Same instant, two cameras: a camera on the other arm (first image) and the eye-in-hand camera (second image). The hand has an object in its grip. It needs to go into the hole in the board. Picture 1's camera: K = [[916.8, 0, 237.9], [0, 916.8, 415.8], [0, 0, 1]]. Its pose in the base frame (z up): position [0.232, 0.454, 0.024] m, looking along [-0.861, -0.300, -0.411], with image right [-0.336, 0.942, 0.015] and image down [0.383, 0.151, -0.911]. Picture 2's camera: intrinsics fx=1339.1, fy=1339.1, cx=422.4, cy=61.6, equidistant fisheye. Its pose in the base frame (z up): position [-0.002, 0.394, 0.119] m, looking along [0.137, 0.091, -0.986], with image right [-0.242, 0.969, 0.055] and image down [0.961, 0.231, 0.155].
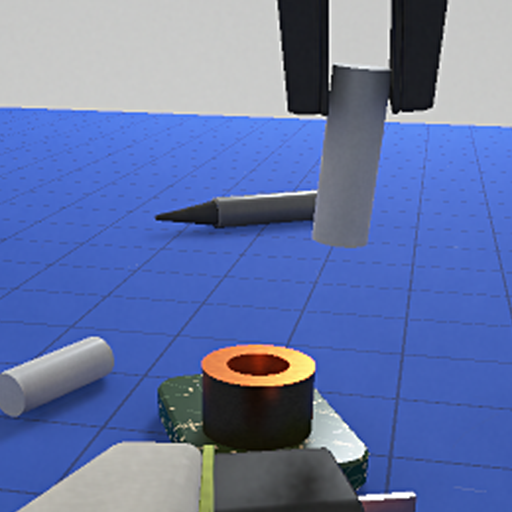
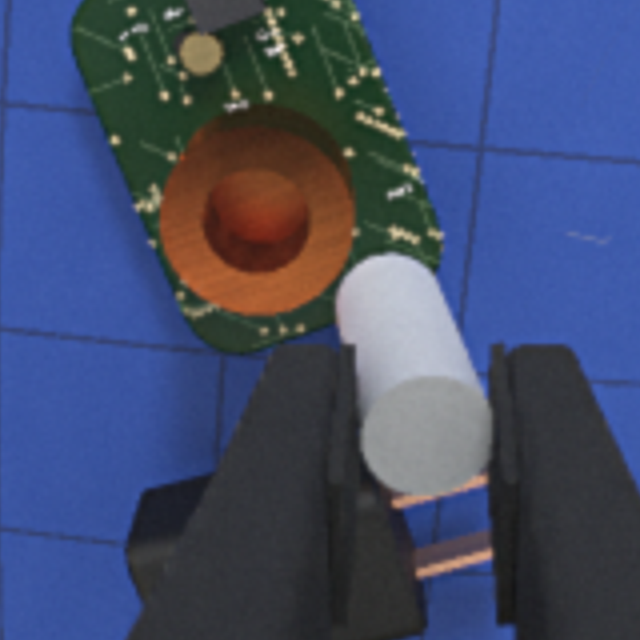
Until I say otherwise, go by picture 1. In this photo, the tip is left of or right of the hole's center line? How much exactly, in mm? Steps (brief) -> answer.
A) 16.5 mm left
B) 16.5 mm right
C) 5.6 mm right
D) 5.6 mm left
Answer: Tip at (339,240), hole at (258,364)
Gap along the axis ≈ 29.3 mm
Pushed straight in, it lands at (331,370)
Its miss has a component of 73.5 px right
Scale that way ≈ 4.46 px/mm
Offset = 73.5 / 4.46 = 16.5 mm
Answer: B
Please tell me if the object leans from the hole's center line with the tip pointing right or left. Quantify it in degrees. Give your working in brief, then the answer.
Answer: Tip at (339,240)
30 mm back along its center line: (359,89)
If it were straight, that would be at (348,89)
The difference has a component of 10.7 px right
At about 5.12 px/mm, that's 10.7 / 5.12 = 2.1 mm
Its tail end leans asin(2.1 / 30) = 4° that way, so its tip points left
Answer: left, 4°
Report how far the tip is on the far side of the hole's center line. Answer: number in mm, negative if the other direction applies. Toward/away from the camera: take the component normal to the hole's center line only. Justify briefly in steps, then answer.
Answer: Picture 1: tip at (339,240), hole at (258,364)
Picture 2: tip at (389,304), hole at (256,222)
Let g be the gap along the axis, d the offset away from picture 1's camera, and s the offset to the right in picture 1
s ≈ 16.5 mm
In picture 1 it looks 26.4 mm out along the axis: 0.93 g + 0.36 d - 0.02 s = 26.4
In picture 2 it looks 5.5 mm out along the axis: 0.28 g - 0.92 d - 0.27 s = 5.5
Solving: g = 29.5 mm, d = -1.9 mm
Answer: -1.9
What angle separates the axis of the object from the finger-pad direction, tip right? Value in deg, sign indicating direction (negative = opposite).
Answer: -7
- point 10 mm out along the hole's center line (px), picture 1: (259,322)
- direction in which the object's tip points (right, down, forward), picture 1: [-0.08, 0.90, 0.42]
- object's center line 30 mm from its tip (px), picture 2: (423,416)
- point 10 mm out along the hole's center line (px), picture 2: (251,244)
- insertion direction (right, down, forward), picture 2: [-0.06, -0.15, 0.99]
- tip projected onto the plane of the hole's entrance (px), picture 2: (382,231)
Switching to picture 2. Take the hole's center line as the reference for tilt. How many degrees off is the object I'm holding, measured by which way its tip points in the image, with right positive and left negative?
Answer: -4°
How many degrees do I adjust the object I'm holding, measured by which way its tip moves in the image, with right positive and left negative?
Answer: 4°
